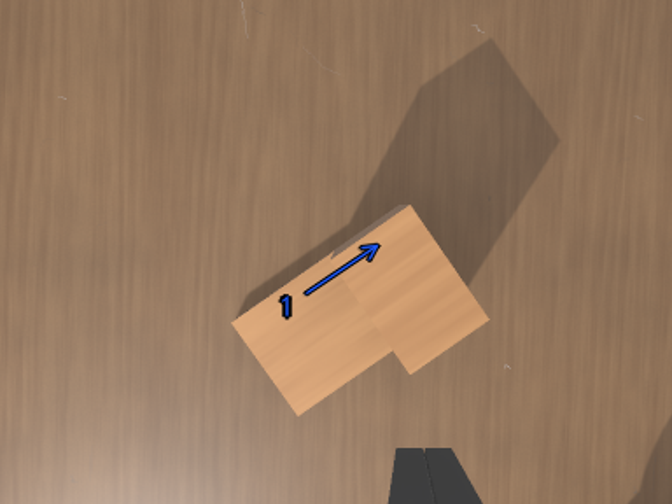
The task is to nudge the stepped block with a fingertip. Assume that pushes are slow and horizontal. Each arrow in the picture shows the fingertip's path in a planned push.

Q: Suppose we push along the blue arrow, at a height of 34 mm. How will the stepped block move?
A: It slides, and turns clockwise by about 25° (seen from above).
